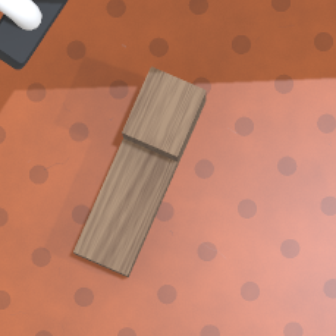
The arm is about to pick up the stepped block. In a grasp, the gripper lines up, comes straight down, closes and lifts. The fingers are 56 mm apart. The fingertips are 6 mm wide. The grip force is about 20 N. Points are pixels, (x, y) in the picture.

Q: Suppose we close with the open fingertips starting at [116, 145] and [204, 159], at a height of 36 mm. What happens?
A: It slips out as the fingers close.
